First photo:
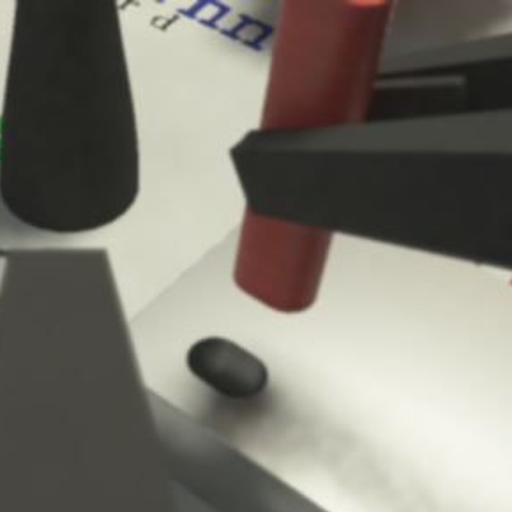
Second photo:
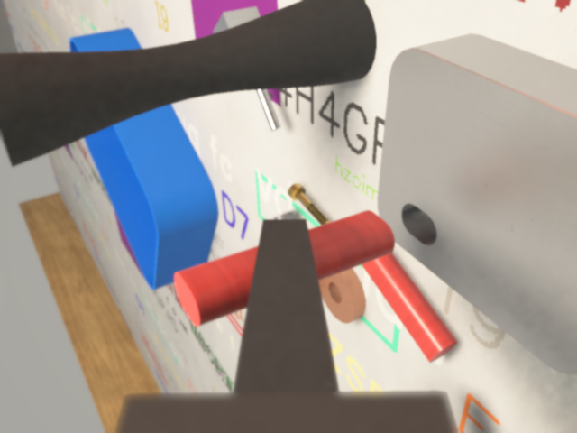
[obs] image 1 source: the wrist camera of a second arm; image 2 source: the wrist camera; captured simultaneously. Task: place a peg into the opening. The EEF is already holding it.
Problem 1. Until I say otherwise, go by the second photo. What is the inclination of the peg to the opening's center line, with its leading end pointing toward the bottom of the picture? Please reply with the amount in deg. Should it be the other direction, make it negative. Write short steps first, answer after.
Leading end at (377, 232)
50 mm back along its center line: (201, 293)
If it were straight, that would be at (202, 302)
The difference has a component of 8.1 px toward the top of the picture
At about 4.45 px/mm, that's 8.1 / 4.45 = 1.8 mm
Its tail end leans asin(1.8 / 50) = 2° that way, so its leading end points toward the bottom of the picture
Final answer: 2
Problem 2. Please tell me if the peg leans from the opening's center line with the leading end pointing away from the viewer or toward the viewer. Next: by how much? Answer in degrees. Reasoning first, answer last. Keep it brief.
Leading end at (377, 232)
50 mm back along its center line: (201, 293)
If it were straight, that would be at (202, 302)
The difference has a component of 1.8 px toward the viewer
At about 1.06 px/mm, that's 1.8 / 1.06 = 1.7 mm
Its tail end leans asin(1.7 / 50) = 2° that way, so its leading end points away from the viewer
Final answer: 2 degrees away
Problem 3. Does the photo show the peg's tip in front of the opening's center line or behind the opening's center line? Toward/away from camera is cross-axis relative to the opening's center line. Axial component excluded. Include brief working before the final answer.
The second photo: leading end at (377, 232), opening at (418, 224)
The first photo: leading end at (274, 284), opening at (226, 366)
Let g be the gap along the axis, d the offset away from the second photo's camera, and s the offset downward in the second photo
s ≈ -2.3 mm
In the second photo it looks 10.6 mm out along the axis: 0.81 g + 0.59 d + 0.01 s = 10.6
In the first photo it looks 5.4 mm across the axis (right is positive): -0.97 d + 0.26 s = 5.4
Solving: g = 17.6 mm, d = -6.2 mm
Final answer: in front
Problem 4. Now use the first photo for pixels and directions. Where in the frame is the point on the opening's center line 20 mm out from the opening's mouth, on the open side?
(239, 287)
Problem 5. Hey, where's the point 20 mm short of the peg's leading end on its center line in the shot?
(296, 186)
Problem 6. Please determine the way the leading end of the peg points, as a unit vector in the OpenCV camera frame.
[-0.02, 0.62, 0.78]
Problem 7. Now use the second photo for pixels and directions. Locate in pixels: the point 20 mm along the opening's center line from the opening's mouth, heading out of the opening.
(362, 247)
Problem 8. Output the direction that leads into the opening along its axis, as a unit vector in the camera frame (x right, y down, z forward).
[0.86, -0.31, 0.41]
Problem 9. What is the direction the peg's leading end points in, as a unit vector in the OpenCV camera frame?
[0.86, -0.27, 0.44]
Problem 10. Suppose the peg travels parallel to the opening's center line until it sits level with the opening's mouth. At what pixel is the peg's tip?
(427, 211)
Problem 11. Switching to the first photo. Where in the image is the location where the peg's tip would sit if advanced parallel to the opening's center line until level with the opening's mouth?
(261, 354)
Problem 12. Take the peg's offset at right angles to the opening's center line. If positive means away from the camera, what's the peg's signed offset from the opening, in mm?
+3.9 mm
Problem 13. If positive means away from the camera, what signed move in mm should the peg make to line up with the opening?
-3.9 mm
